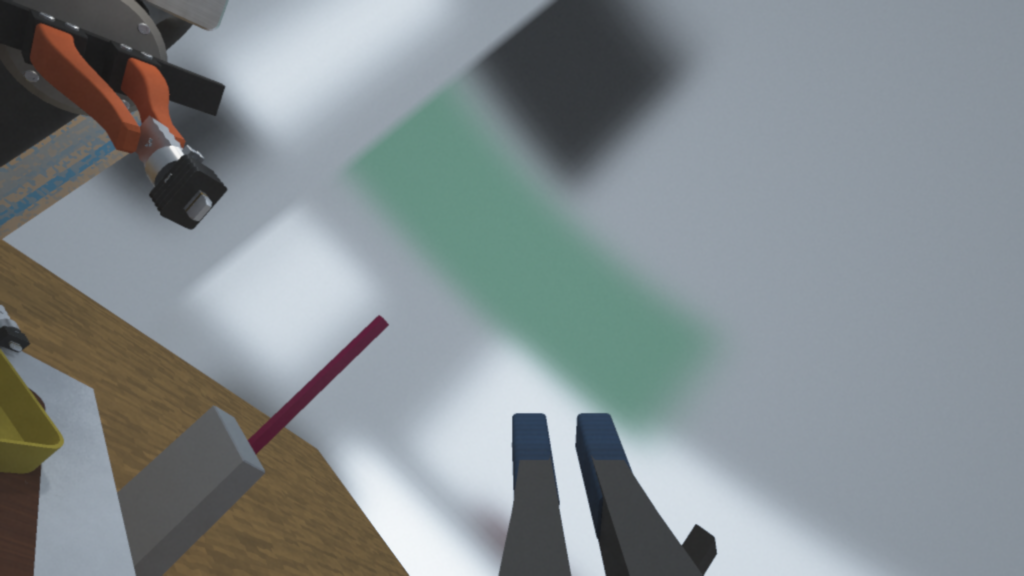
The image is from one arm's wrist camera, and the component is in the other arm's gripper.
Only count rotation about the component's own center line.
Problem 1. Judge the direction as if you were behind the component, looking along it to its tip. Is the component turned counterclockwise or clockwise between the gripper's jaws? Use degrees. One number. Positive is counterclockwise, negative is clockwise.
+20.3
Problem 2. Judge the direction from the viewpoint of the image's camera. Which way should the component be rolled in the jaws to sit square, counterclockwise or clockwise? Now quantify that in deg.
counterclockwise, 20.3°
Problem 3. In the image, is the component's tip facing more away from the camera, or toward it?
toward
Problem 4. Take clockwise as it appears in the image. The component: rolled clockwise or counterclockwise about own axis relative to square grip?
clockwise
